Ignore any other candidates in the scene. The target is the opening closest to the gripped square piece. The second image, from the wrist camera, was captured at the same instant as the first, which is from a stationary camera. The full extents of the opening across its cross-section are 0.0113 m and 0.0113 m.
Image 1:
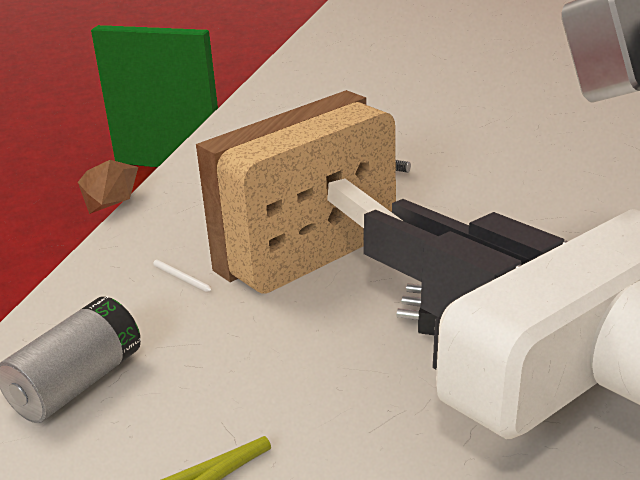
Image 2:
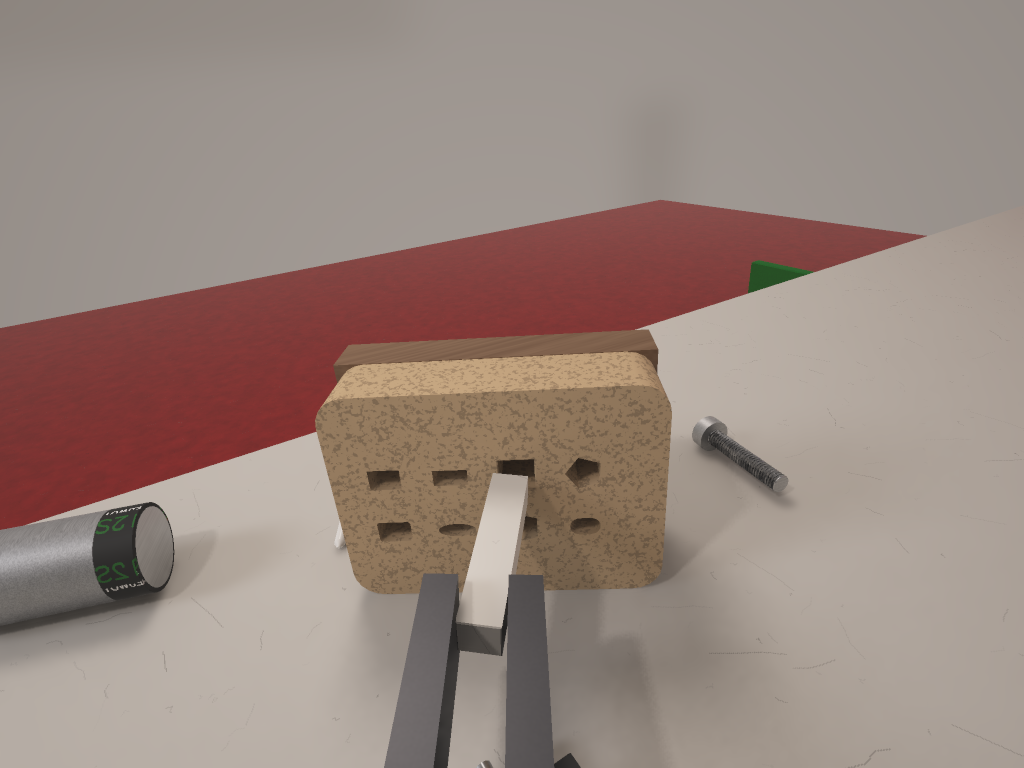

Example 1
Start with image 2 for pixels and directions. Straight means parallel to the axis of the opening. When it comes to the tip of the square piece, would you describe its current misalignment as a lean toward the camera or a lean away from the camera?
Toward
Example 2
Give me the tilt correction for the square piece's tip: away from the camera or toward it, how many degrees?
Away from the camera, 6°
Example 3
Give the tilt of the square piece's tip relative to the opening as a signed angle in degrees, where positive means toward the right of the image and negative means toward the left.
+6°
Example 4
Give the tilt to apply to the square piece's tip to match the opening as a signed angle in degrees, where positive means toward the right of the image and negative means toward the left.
-6°
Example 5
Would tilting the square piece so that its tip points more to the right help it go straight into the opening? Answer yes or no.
no
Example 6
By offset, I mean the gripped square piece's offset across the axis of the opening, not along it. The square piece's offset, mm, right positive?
-1.7 mm
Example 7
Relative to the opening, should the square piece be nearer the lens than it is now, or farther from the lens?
Nearer
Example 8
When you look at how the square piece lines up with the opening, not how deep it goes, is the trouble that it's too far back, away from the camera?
Yes
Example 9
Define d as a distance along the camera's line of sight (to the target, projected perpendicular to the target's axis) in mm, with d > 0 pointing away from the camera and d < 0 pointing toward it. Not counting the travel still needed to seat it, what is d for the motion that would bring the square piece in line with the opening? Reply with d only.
-2.3
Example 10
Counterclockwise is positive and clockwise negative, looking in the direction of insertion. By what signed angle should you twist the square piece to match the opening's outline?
+5°
